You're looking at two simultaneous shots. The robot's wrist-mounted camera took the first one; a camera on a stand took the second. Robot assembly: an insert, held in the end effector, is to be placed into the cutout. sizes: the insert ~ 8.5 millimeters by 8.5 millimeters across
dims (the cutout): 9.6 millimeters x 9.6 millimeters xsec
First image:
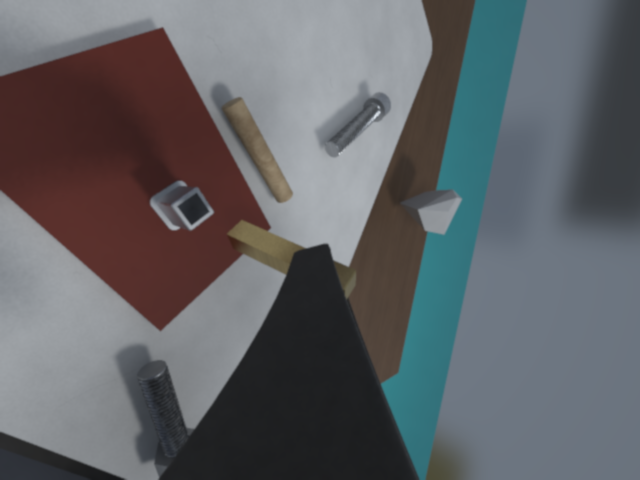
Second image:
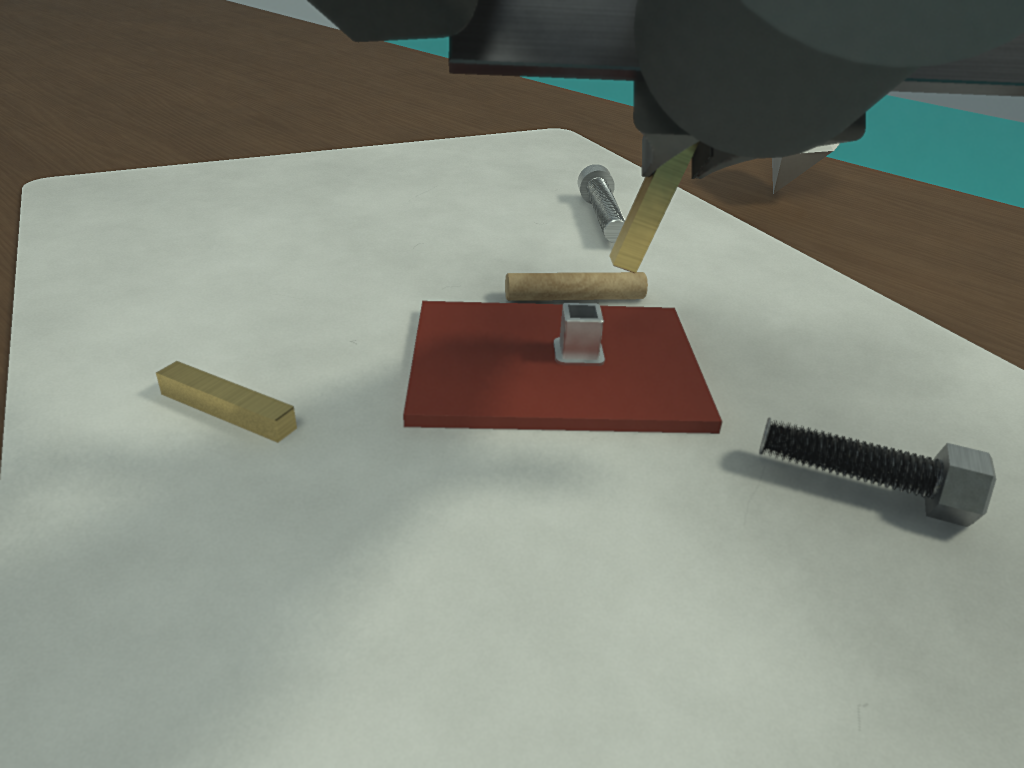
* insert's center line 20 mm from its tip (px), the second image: x=647, y=210
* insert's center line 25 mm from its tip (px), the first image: x=287, y=257
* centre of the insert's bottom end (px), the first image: x=236, y=234
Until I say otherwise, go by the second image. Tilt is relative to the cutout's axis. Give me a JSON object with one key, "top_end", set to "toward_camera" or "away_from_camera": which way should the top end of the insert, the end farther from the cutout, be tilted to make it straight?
{"top_end": "toward_camera"}
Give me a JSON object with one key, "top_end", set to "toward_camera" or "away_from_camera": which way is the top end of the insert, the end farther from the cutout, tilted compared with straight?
{"top_end": "away_from_camera"}
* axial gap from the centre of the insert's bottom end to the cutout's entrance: 17 mm
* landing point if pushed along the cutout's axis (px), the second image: x=616, y=308
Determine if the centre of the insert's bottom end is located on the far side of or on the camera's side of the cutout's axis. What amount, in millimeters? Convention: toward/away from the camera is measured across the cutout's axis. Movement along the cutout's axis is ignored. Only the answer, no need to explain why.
5 mm to the far side
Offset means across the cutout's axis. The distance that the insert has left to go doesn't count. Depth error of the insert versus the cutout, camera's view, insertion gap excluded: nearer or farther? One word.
farther
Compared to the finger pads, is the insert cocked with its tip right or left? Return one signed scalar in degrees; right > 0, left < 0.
-18
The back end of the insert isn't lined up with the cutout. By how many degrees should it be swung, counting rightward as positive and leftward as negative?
-17°
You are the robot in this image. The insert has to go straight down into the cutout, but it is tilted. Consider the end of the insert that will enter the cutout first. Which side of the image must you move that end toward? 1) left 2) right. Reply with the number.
2
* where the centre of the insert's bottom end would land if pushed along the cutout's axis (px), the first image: x=214, y=228
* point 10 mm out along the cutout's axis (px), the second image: x=585, y=285
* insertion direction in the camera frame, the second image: [-0.04, 0.83, 0.56]
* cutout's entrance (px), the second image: x=582, y=311
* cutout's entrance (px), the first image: x=194, y=209
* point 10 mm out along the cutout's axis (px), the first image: x=206, y=211
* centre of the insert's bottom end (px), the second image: x=622, y=265
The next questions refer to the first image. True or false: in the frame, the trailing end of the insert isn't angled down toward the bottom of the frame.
False
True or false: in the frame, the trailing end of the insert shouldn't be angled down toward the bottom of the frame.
True
